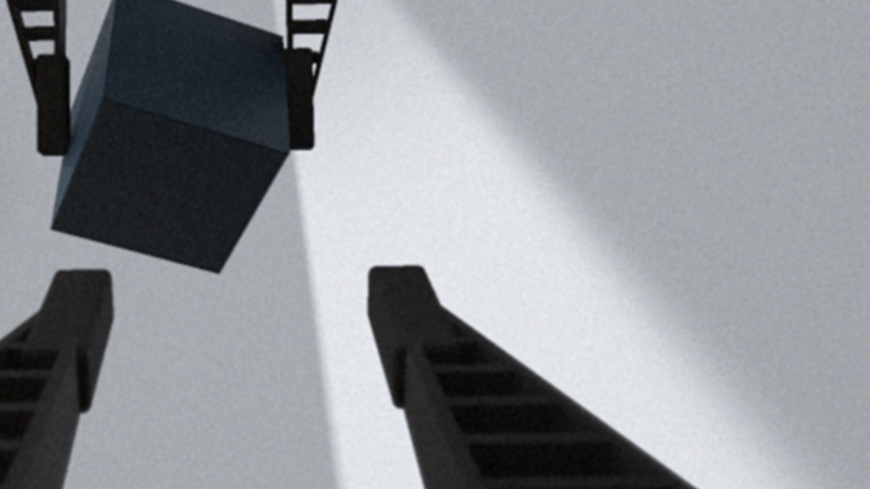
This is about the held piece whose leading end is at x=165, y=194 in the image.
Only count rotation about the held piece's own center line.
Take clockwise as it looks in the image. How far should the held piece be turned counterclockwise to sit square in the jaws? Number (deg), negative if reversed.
23
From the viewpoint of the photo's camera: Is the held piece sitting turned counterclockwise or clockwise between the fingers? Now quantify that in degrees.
Clockwise, 23°
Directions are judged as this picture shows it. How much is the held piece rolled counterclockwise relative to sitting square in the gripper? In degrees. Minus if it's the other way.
-23
